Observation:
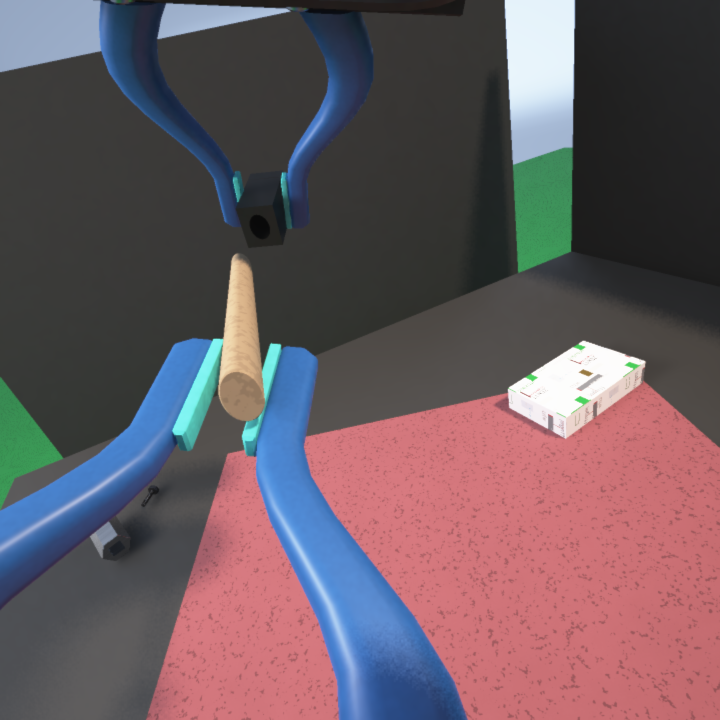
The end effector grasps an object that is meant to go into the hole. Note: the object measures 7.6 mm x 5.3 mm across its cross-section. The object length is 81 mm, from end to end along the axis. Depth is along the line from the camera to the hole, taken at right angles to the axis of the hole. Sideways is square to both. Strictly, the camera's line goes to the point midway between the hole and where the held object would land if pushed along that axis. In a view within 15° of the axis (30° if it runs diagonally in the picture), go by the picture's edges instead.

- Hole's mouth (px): x=259, y=227
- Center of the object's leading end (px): x=241, y=266
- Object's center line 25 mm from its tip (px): x=241, y=287
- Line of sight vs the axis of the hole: 31 degrees
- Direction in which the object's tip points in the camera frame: [-0.24, -0.39, 0.89]
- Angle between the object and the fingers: 26 degrees
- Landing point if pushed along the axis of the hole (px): x=254, y=230
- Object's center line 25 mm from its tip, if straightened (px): x=222, y=323
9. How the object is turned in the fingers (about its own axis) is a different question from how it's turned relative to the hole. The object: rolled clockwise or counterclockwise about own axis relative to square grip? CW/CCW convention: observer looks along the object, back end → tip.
Counterclockwise
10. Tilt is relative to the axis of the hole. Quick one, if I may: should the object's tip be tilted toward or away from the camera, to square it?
Toward
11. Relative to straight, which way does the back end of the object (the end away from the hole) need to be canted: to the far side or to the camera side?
Far side
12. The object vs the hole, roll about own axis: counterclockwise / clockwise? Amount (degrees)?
Counterclockwise, 6 degrees
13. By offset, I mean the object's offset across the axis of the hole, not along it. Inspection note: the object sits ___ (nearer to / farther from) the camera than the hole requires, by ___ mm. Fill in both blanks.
Farther from, 1.8 mm
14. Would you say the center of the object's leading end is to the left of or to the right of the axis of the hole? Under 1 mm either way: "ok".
Left
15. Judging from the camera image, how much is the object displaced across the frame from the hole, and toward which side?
1.4 mm toward the left
